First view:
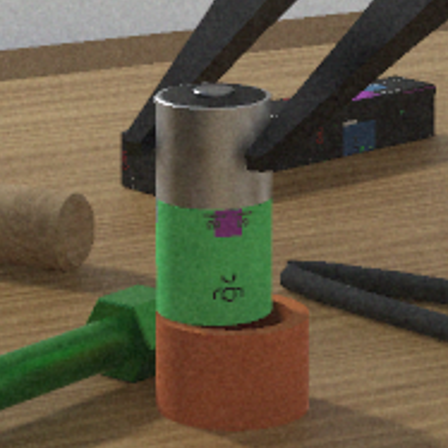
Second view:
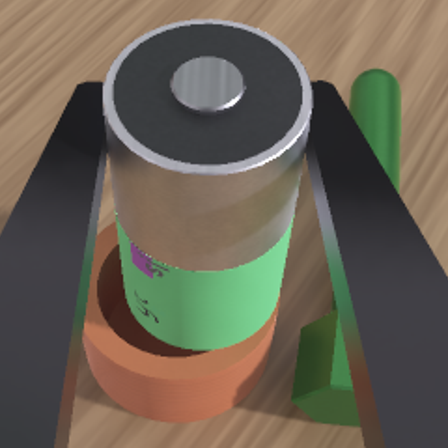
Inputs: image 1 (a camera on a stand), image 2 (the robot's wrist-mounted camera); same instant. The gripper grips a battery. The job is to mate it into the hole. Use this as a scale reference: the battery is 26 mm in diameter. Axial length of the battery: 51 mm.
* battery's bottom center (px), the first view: (214, 310)

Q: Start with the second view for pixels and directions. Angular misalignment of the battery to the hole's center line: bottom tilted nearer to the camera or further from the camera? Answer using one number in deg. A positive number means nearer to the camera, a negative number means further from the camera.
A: 0
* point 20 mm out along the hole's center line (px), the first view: (232, 227)
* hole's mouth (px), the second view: (176, 286)
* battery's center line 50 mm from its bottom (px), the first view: (213, 94)
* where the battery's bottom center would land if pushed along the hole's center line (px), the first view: (214, 310)
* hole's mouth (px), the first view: (232, 312)
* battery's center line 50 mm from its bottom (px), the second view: (207, 88)
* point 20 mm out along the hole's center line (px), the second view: (175, 224)

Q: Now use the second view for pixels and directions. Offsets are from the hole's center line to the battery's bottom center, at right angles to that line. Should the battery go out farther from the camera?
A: No

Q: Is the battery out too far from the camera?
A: Yes

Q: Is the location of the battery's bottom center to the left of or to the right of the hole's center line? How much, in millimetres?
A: right, 4.3 mm
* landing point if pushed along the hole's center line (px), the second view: (202, 283)
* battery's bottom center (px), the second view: (202, 282)
